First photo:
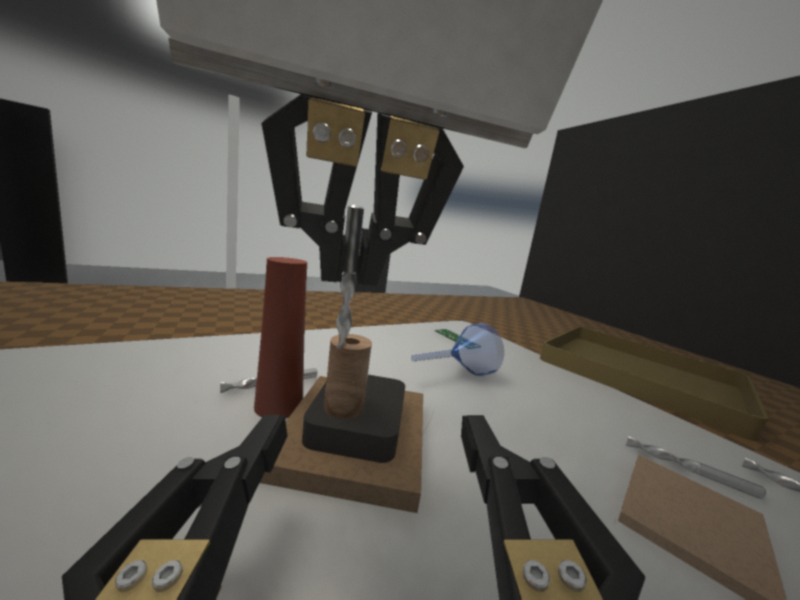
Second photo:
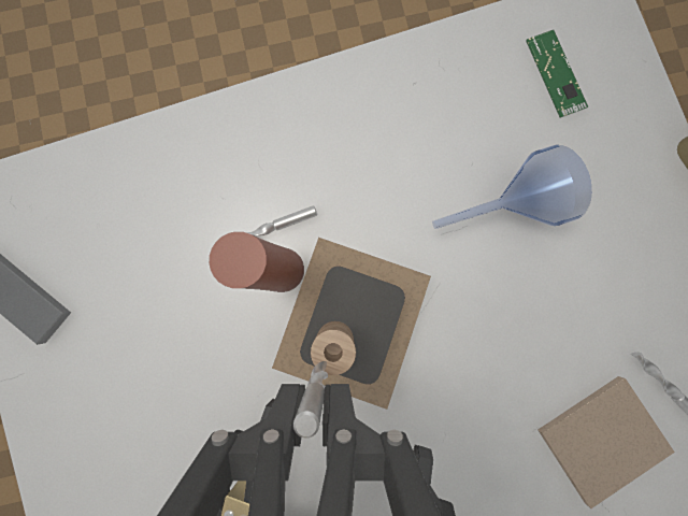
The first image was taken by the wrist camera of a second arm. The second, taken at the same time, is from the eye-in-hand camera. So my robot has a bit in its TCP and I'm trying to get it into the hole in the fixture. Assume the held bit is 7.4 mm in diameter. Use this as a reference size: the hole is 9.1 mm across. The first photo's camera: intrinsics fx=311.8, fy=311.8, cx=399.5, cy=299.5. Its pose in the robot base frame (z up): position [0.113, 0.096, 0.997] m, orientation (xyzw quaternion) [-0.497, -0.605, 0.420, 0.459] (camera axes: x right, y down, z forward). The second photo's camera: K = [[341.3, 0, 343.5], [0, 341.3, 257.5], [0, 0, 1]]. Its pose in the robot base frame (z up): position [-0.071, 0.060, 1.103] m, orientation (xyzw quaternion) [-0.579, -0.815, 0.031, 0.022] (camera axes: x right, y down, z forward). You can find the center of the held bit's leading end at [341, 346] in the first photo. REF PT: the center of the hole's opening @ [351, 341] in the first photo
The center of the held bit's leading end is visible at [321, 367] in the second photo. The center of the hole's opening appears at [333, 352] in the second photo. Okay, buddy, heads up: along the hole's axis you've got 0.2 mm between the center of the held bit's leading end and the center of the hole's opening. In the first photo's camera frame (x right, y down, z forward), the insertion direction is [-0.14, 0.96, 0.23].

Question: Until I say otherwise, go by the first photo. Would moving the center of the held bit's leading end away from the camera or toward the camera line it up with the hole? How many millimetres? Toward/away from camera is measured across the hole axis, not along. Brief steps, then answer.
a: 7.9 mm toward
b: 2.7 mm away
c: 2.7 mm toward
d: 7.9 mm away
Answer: Leading end at [341, 346], hole at [351, 341]
Gap along the axis ≈ 0.2 mm
Pushed straight in, it lands at [341, 346]
Its miss has a component of 5.9 px toward the camera
Scale that way ≈ 0.75 px/mm
Offset = 5.9 / 0.75 = 7.9 mm
Answer: d
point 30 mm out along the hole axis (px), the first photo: [357, 284]
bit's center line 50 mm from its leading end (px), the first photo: [352, 244]
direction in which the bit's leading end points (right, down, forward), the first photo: [-0.14, 0.96, 0.23]
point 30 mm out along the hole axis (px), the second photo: [330, 367]
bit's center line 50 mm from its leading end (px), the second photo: [311, 404]
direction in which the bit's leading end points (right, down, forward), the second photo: [0.00, 0.08, 1.00]
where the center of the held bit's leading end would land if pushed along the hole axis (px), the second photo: [321, 367]
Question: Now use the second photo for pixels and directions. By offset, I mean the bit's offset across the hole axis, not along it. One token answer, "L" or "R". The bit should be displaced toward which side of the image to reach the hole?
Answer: R
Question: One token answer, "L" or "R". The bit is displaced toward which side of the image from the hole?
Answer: L
